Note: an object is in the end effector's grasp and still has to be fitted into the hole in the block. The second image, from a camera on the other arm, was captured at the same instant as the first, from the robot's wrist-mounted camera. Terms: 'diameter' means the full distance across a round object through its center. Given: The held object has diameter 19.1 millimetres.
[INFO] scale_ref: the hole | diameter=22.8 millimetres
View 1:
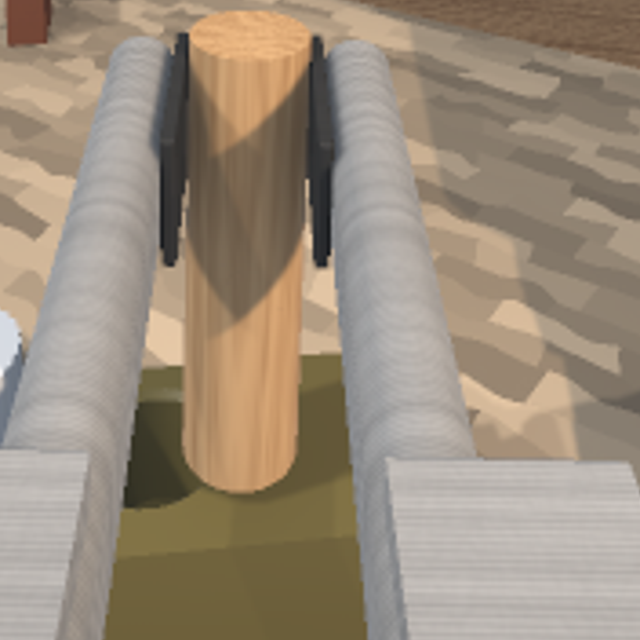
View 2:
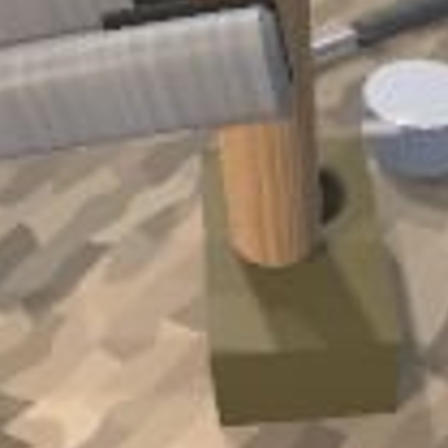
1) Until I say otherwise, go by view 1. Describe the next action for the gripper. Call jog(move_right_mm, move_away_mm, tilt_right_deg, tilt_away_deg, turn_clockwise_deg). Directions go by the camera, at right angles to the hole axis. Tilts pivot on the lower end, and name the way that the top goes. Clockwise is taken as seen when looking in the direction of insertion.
jog(-14.8, 5.1, -3, 1, 0)
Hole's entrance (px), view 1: x=152, y=444
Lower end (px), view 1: x=239, y=441
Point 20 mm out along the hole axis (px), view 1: x=146, y=336
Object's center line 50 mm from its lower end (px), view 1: x=247, y=162
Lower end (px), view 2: x=276, y=231
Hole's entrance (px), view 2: x=293, y=193
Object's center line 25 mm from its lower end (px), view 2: x=268, y=147
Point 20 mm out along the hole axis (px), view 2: x=289, y=124
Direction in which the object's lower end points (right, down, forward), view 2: [0.08, 0.54, 0.84]
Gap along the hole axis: 3 mm
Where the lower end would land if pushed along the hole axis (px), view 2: x=277, y=242
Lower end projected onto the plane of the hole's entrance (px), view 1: x=240, y=458

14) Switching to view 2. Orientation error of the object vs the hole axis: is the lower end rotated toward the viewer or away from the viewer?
Away
